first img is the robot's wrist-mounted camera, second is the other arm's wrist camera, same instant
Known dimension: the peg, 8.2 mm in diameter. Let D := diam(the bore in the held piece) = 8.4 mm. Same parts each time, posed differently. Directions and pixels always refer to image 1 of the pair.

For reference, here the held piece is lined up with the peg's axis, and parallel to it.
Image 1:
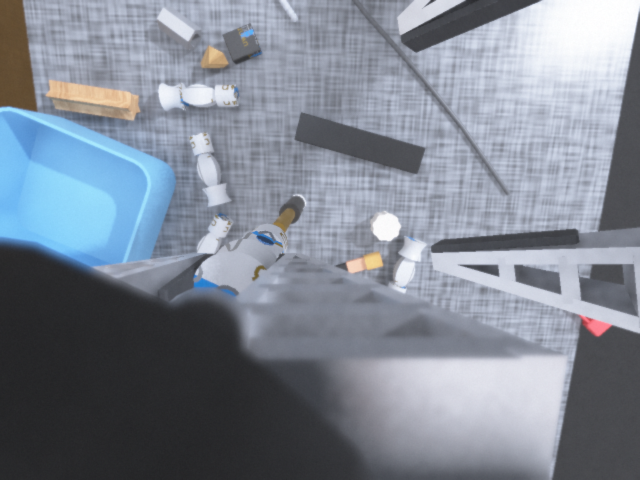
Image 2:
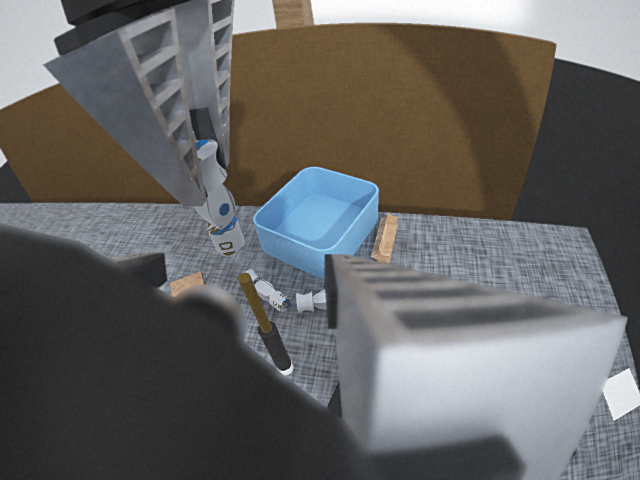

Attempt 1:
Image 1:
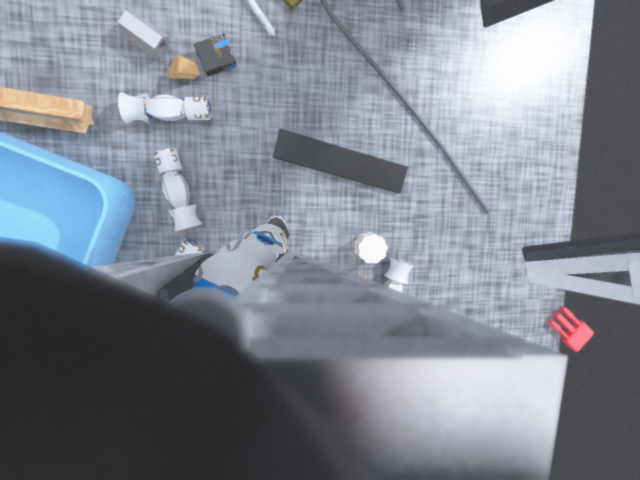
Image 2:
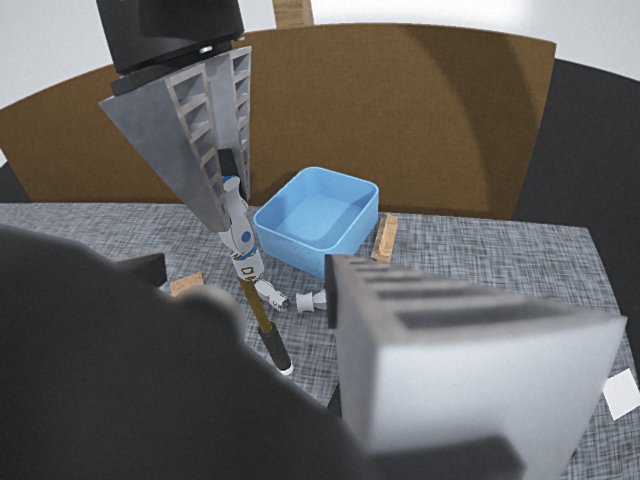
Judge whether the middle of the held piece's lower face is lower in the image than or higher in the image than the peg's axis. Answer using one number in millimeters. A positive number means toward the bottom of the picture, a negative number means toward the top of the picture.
-3.8
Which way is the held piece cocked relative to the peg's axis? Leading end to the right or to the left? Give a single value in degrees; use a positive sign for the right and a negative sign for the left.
8
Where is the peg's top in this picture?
[278, 250]
